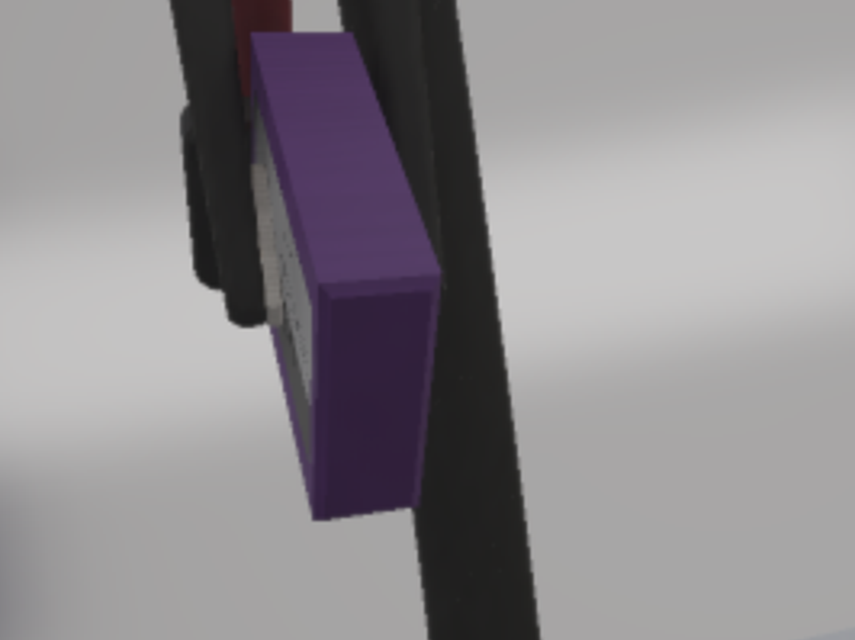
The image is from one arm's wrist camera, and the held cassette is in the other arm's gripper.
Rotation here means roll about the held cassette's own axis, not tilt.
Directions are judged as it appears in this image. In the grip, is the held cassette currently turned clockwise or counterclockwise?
Clockwise
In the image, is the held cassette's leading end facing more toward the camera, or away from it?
Toward
